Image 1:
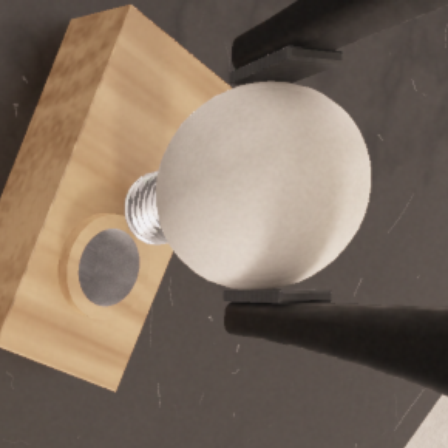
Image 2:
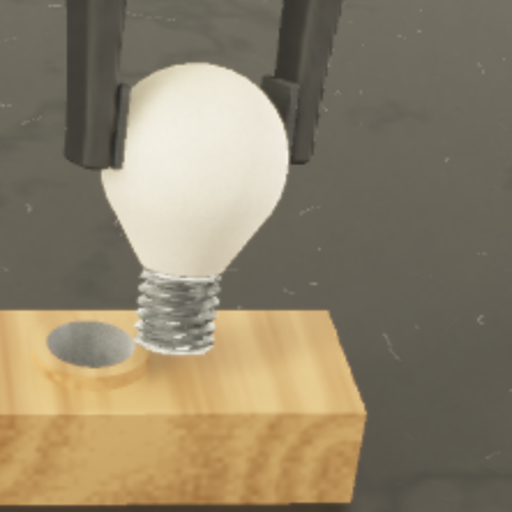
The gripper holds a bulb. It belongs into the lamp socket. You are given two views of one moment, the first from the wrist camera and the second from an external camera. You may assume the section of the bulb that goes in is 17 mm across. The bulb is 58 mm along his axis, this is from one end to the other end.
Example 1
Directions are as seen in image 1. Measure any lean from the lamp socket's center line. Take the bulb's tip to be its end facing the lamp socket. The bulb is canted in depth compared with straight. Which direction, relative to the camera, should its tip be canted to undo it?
Toward the camera
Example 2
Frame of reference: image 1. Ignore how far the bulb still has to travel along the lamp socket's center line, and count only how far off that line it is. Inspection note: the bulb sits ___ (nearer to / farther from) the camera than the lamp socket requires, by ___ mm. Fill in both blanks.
Farther from, 8.4 mm
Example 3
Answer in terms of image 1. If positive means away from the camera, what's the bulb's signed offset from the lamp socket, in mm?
+8.4 mm
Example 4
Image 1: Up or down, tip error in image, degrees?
Down 7.1°
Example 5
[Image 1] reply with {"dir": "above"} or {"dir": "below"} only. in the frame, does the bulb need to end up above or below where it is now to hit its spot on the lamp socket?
{"dir": "below"}
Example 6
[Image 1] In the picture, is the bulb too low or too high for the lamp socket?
It's too high in the picture.
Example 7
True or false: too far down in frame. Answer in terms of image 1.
False
